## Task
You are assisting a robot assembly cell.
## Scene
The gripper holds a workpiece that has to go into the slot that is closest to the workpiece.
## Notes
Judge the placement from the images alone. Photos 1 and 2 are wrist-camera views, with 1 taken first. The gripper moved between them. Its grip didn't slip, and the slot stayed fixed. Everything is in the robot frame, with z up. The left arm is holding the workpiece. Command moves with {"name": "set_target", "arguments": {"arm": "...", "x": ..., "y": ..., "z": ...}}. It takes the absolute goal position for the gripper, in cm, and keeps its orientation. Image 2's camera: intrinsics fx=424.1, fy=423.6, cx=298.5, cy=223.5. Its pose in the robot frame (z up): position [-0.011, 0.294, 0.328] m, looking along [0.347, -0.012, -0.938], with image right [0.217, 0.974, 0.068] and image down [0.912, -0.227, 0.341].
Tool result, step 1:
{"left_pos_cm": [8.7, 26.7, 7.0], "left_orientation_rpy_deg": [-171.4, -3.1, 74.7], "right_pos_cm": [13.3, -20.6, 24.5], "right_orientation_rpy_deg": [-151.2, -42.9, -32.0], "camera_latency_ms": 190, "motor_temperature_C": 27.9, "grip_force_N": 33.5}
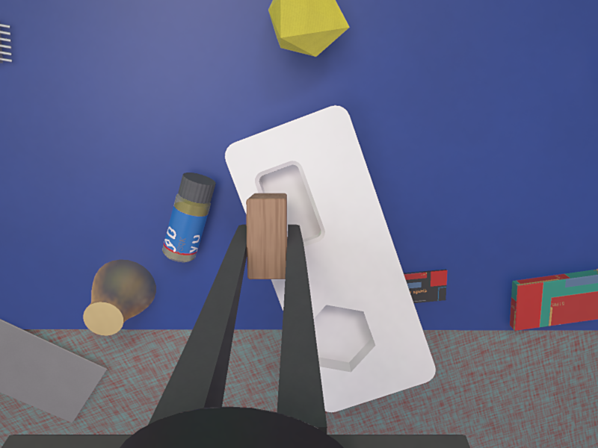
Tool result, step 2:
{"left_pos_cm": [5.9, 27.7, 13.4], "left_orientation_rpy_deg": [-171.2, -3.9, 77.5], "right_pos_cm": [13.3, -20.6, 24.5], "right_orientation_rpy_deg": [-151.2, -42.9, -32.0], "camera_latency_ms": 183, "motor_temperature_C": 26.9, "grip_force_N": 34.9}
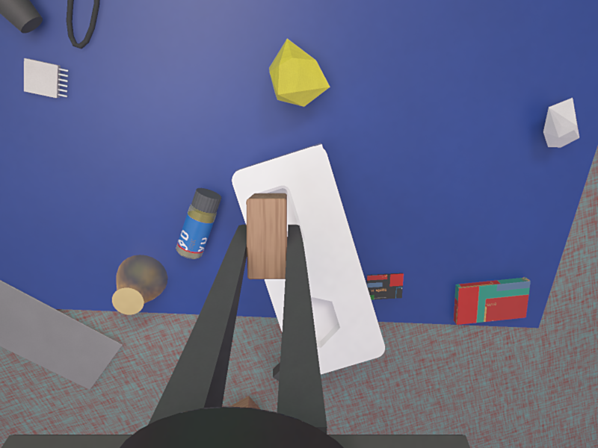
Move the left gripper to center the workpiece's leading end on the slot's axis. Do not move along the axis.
{"name": "set_target", "arguments": {"arm": "left", "x": 6.3, "y": 27.8, "z": 13.5}}

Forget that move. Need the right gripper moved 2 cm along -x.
{"name": "set_target", "arguments": {"arm": "right", "x": 11.3, "y": -20.6, "z": 24.5}}
